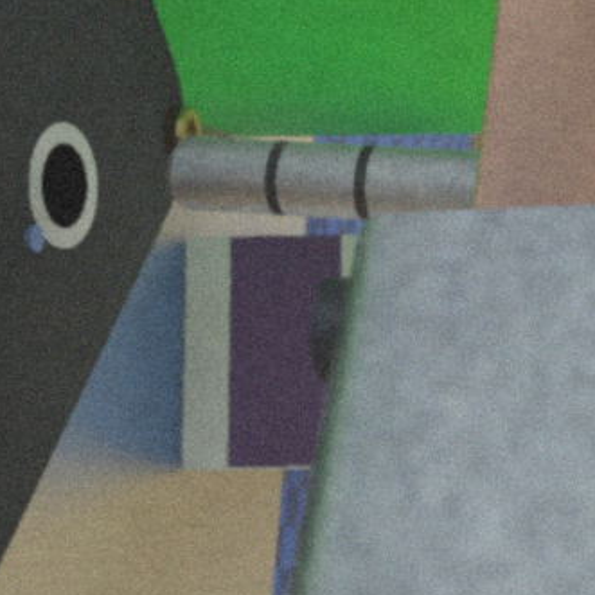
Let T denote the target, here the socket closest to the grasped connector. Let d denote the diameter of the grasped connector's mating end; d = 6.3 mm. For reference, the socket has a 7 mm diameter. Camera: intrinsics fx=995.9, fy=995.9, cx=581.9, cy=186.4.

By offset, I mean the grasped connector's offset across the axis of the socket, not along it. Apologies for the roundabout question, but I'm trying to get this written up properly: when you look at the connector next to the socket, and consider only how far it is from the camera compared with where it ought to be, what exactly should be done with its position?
Move it closer to the camera
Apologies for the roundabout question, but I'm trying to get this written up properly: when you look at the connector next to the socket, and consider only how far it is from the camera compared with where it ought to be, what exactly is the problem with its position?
It's too far from the camera
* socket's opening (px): [64, 185]
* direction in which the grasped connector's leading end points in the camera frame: [-0.99, -0.06, 0.10]
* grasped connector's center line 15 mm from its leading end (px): [348, 181]
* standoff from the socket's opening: 0.75 cm
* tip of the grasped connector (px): [179, 172]
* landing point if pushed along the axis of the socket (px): [93, 173]
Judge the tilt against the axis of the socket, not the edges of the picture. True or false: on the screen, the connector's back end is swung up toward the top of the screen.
False
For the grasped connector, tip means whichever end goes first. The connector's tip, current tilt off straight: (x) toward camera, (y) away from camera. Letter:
y
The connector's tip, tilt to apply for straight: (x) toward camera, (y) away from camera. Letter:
x
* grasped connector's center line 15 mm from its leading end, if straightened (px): [352, 169]
